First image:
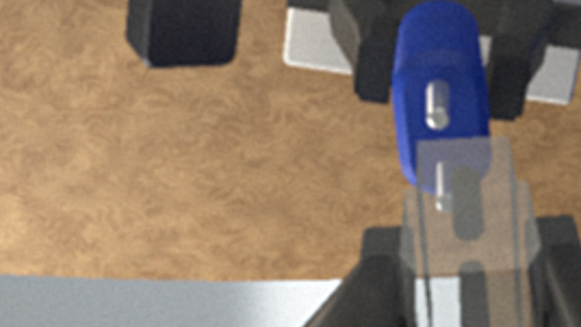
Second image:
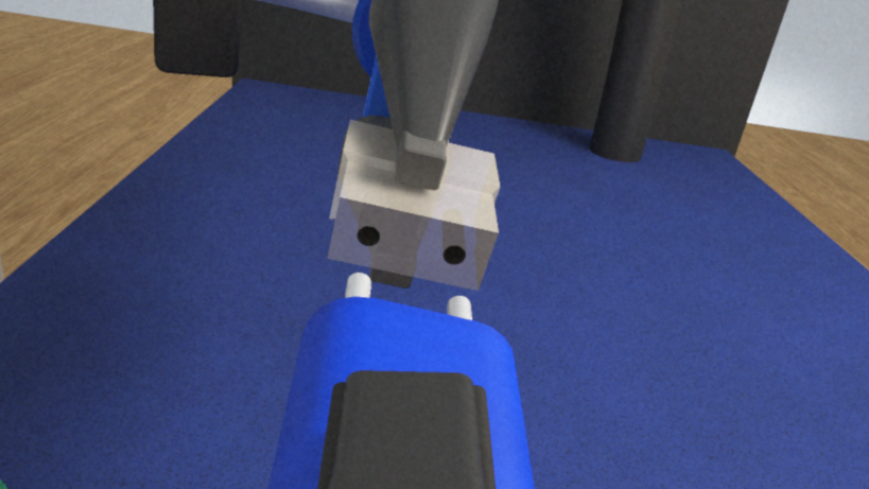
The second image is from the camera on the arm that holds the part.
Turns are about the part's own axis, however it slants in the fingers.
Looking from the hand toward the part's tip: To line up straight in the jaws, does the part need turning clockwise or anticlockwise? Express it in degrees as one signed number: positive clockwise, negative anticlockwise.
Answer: -13.7

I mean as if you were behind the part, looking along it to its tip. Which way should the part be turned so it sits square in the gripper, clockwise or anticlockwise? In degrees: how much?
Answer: 13.7° anticlockwise

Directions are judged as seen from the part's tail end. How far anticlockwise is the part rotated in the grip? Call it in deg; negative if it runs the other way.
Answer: -13.7

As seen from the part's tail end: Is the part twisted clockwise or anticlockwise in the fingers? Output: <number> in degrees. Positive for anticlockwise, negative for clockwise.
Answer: -13.7
